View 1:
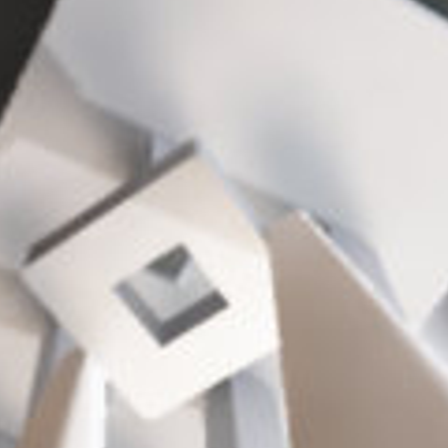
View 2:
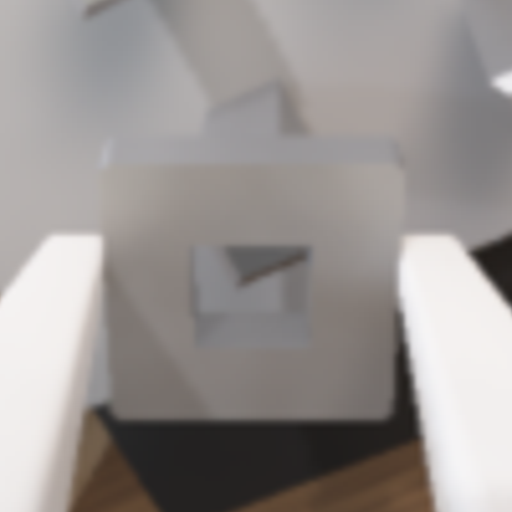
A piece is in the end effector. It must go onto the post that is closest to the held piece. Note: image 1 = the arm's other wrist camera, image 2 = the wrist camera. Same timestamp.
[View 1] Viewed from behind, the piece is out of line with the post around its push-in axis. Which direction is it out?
Clockwise
